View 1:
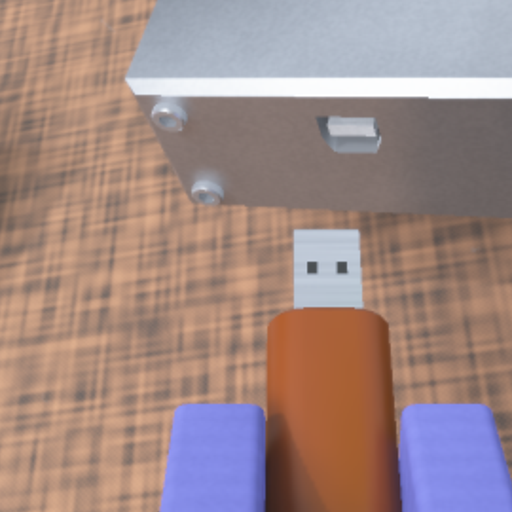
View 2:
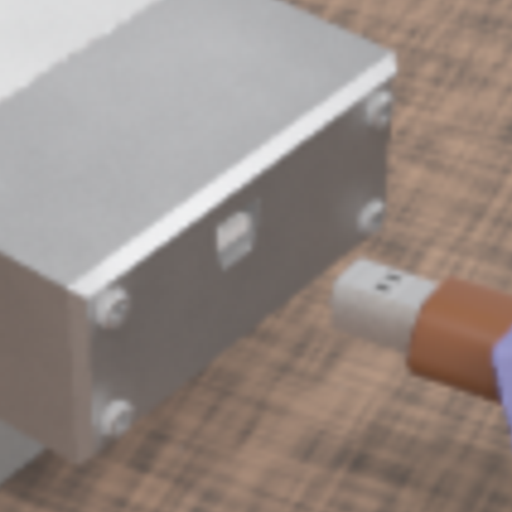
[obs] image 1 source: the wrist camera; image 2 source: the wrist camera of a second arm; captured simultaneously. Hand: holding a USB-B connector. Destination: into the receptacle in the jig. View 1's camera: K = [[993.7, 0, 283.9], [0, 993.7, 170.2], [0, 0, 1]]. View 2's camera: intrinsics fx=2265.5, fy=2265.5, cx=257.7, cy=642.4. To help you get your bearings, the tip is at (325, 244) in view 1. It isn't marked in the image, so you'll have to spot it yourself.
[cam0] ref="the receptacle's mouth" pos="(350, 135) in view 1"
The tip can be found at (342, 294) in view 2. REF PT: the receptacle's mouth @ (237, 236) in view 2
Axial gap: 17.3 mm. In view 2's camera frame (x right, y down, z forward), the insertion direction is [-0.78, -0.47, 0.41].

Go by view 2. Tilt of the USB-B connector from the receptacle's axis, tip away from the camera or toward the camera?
Toward
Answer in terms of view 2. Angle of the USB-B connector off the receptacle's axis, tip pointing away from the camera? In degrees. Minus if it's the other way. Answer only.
-10
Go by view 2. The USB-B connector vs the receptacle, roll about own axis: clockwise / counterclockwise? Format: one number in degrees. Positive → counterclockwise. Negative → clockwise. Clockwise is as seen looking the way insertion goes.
-14
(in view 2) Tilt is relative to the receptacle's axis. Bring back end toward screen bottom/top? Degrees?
Toward screen bottom, 8°
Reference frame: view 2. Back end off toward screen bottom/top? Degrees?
Toward screen top, 8°
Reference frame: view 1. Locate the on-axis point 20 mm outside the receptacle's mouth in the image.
(321, 260)
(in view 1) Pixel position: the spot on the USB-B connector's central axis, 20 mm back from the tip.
(329, 392)
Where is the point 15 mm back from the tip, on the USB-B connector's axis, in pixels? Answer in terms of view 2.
(450, 330)
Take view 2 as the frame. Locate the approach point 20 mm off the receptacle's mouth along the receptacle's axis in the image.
(360, 299)
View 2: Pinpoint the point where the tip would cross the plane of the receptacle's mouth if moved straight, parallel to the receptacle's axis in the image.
(236, 240)
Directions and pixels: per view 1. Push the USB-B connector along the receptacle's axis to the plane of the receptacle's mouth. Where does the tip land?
(349, 137)
